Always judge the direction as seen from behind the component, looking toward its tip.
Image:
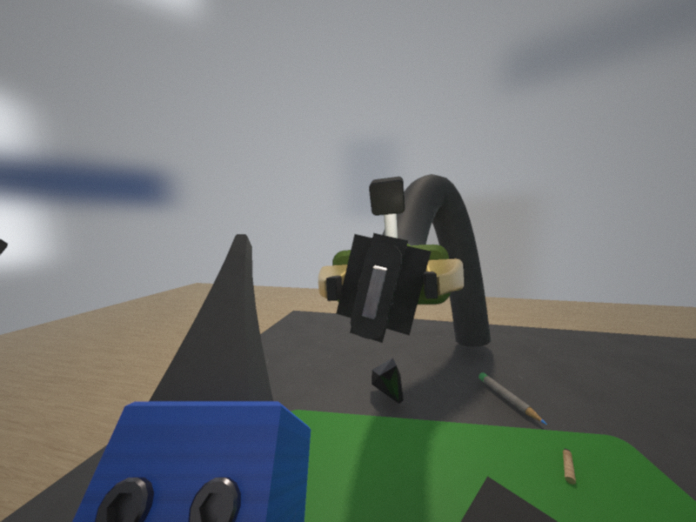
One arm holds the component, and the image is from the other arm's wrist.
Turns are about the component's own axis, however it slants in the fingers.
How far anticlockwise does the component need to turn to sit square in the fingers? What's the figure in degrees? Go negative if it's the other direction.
-17
